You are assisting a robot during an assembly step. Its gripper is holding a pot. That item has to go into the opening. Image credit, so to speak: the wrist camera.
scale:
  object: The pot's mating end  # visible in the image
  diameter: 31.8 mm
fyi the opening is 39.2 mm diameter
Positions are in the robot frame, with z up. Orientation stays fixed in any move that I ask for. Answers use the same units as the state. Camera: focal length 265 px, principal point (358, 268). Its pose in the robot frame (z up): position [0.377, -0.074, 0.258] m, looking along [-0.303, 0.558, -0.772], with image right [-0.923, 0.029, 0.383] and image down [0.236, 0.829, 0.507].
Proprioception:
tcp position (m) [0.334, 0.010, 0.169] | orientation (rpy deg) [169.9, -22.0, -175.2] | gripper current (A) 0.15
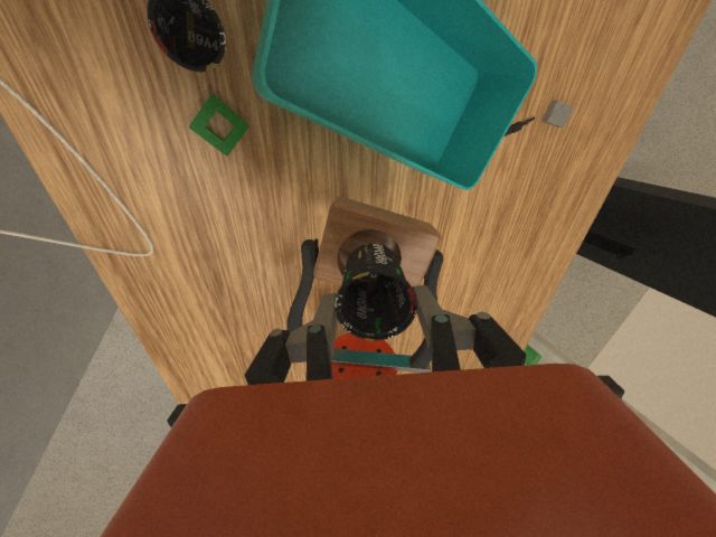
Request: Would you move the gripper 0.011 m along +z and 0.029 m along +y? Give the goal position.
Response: [0.334, 0.039, 0.180]
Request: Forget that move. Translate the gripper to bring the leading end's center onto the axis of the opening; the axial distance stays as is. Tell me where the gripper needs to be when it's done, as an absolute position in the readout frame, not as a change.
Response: [0.335, 0.008, 0.168]
